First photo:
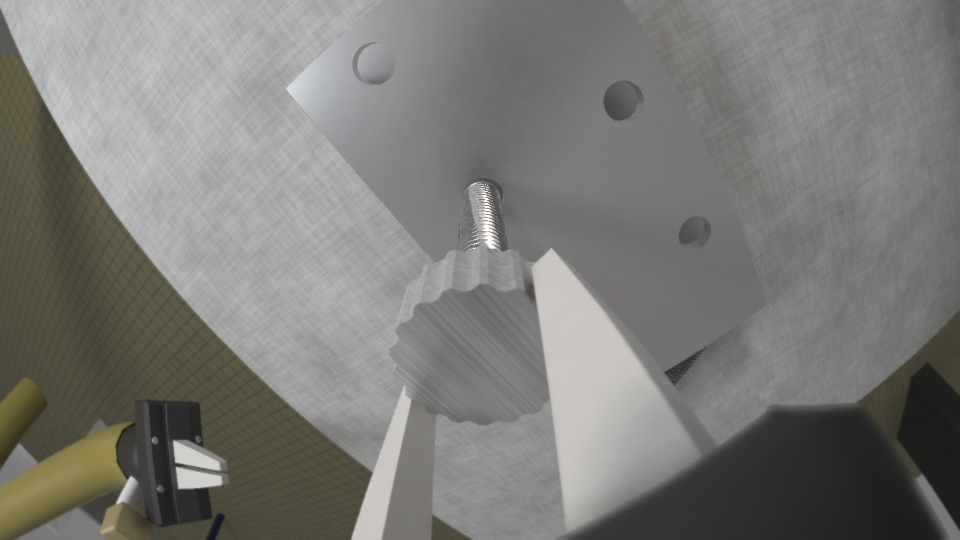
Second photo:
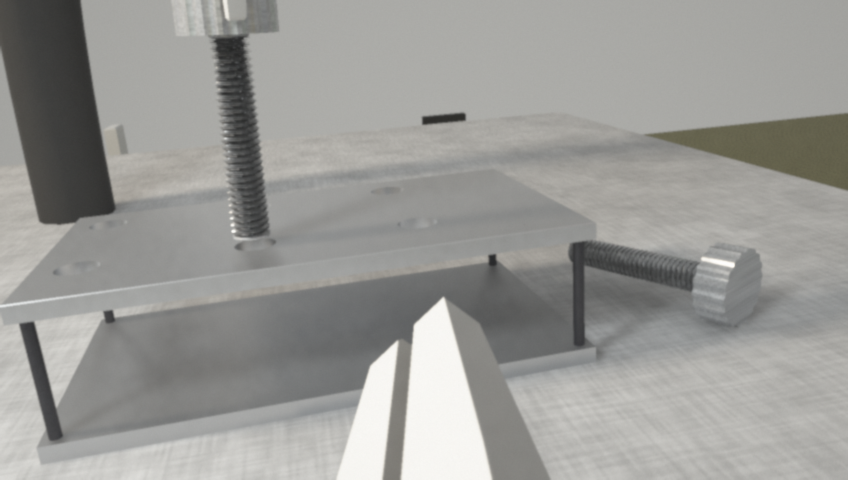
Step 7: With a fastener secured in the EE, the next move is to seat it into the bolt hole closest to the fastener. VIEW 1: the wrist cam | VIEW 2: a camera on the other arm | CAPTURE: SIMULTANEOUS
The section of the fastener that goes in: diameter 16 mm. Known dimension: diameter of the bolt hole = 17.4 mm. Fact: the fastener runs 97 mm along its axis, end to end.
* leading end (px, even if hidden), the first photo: [481, 199]
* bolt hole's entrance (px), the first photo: [483, 198]
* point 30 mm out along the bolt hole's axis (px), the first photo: [483, 224]
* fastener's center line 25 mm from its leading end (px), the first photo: [482, 223]
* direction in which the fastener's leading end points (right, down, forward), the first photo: [0.00, -0.49, 0.87]
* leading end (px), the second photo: [251, 236]
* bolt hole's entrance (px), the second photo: [255, 244]
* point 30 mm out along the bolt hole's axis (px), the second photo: [245, 174]
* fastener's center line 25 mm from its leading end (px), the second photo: [245, 177]
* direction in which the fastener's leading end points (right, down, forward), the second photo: [0.04, 0.95, 0.31]
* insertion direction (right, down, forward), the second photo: [0.07, 0.95, 0.29]
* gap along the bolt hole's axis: 3.8 mm
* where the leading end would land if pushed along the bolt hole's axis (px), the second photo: [253, 244]
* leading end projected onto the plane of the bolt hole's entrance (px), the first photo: [481, 196]
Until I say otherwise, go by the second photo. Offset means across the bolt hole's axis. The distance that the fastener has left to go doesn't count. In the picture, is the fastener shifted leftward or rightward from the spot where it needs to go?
It's shifted leftward.
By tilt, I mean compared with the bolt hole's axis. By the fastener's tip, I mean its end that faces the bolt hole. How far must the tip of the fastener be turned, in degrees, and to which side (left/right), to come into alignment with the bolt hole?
2 degrees, right
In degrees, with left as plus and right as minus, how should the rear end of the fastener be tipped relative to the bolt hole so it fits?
+2°
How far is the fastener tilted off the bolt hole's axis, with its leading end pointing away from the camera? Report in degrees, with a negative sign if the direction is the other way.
1
